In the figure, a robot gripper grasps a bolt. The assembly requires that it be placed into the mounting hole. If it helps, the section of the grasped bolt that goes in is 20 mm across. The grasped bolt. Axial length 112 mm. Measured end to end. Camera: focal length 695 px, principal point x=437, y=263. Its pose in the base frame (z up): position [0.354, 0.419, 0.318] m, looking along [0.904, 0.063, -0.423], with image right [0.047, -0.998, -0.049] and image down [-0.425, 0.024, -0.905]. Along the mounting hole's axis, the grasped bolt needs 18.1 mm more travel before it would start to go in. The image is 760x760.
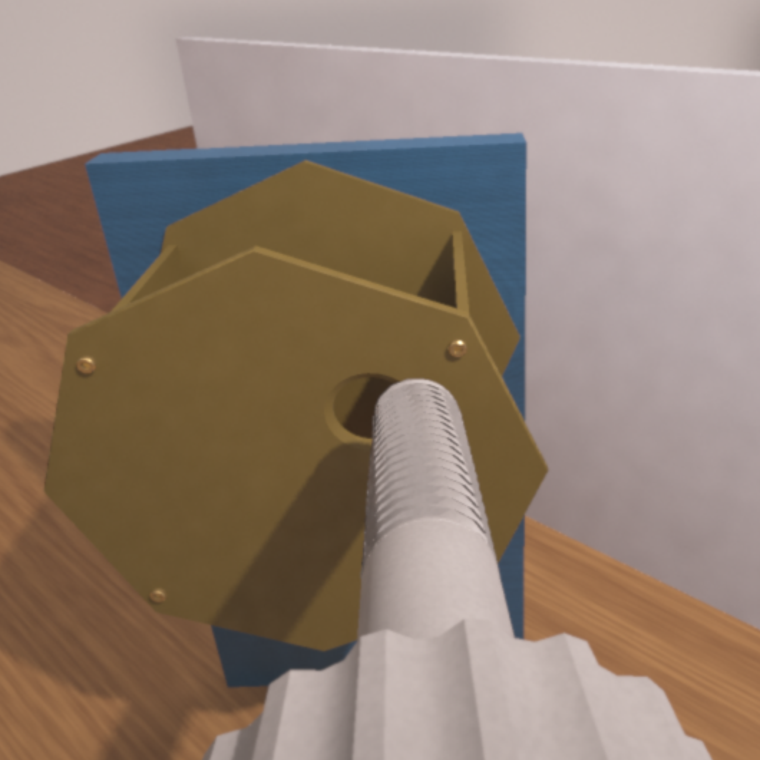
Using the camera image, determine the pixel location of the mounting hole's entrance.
x=371, y=413
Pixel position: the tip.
x=416, y=419
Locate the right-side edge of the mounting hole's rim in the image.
x=411, y=416
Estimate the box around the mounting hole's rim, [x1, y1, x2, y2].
[332, 380, 411, 444]
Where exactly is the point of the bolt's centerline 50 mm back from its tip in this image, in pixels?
x=427, y=547
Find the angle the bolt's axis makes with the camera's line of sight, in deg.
22.8°
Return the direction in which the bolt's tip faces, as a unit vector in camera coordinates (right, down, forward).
[-0.06, -0.18, 0.98]
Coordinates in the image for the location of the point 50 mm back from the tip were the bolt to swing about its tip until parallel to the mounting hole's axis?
x=409, y=615
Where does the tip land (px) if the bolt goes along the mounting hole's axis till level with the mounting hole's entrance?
x=418, y=373
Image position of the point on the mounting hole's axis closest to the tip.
x=365, y=461
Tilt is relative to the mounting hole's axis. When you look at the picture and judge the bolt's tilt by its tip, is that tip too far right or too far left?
The tip is too far left.
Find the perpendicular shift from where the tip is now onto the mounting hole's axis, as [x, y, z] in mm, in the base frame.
[-0.6, 12.6, -11.5]
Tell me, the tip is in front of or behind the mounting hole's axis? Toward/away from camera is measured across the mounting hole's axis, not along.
in front
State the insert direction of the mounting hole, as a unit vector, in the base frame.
[1.00, 0.05, 0.00]
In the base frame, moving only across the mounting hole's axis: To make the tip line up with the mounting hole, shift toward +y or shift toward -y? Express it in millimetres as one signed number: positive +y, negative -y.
12.6
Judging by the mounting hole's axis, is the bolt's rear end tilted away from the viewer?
no
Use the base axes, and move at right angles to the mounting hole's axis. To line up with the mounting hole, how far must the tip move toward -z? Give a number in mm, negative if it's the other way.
11.5
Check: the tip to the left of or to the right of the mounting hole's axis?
right
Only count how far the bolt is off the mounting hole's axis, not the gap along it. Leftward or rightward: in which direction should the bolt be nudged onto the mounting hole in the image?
Leftward
